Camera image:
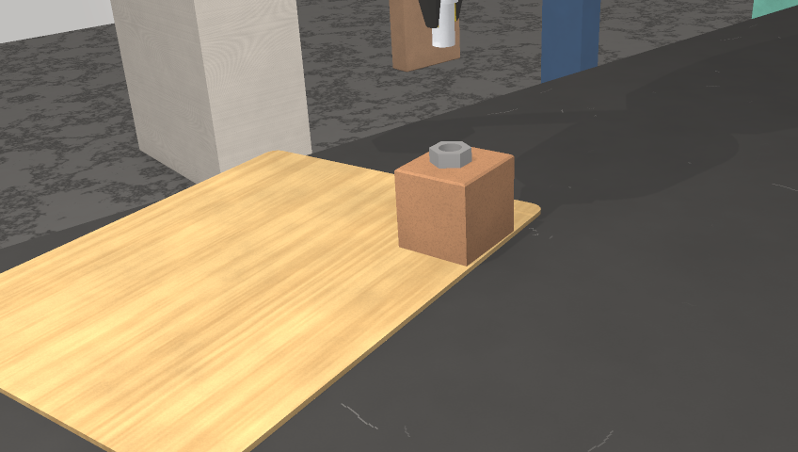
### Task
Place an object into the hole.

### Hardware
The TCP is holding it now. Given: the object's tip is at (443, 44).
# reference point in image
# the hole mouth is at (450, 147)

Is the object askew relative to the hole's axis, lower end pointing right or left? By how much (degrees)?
Left, 1°
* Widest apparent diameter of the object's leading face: 22 px
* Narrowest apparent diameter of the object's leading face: 5 px
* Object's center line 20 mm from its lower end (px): (442, 4)
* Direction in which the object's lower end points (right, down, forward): [0.04, 0.90, 0.43]
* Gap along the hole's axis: 0.0544 m
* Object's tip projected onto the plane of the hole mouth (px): (446, 145)
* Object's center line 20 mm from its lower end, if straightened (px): (442, 4)
